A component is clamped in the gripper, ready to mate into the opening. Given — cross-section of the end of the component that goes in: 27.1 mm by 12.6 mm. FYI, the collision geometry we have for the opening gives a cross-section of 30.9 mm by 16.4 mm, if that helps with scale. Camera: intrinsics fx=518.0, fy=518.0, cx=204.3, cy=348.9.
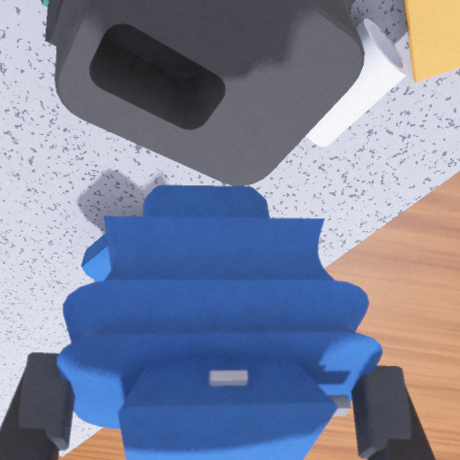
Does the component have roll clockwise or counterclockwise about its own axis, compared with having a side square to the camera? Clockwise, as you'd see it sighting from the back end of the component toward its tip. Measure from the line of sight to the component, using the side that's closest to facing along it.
Clockwise

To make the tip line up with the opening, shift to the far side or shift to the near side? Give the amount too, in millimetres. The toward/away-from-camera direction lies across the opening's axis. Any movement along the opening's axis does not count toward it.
Near side, 12.1 mm

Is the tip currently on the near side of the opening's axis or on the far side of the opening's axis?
Far side

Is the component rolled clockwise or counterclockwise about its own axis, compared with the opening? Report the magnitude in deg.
Counterclockwise, 29.7°

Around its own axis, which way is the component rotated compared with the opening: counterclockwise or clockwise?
Counterclockwise

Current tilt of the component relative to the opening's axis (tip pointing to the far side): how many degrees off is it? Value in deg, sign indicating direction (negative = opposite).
3.0

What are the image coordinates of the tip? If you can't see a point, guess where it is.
(203, 204)

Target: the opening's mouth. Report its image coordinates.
(159, 82)

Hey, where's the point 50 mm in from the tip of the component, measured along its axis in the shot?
(219, 403)

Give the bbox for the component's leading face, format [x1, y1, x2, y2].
[151, 184, 258, 222]

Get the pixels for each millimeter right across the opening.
4.3

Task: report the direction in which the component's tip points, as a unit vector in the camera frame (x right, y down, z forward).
[-0.06, -0.85, 0.52]

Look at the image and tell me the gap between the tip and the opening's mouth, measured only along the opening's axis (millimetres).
27.5 mm

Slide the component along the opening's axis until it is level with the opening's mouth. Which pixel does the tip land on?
(193, 123)

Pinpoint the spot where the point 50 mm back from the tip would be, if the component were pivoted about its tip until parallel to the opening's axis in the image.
(230, 408)

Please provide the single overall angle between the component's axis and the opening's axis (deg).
3.7°
